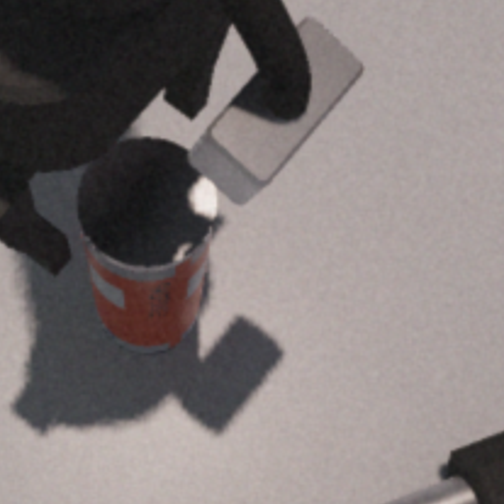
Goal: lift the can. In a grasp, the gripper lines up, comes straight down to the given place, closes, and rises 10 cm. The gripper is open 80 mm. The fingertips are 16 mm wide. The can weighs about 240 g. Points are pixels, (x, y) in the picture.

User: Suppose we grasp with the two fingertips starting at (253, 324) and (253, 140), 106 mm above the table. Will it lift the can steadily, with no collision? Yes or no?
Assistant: No
